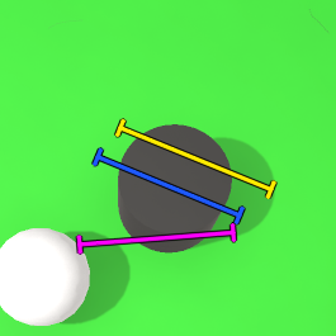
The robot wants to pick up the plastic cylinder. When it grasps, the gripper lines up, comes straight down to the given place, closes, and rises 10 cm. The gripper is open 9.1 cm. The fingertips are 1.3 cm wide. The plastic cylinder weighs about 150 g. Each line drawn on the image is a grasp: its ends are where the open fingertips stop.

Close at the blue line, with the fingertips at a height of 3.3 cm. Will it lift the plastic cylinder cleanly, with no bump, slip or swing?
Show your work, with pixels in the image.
Open fingertips: (97, 156) and (239, 215)
Way in: clear.
The fingers overlap it by 1.9 cm from their tips.
Width at the pads: 6.3 cm
Once gripped, the pads press on it head-on.
Weight: about 150 g
Center of mass: (171, 191), 0.1 cm horizontally from the middle of where it's gripped
The pads can hold that.
Answer: Yes.
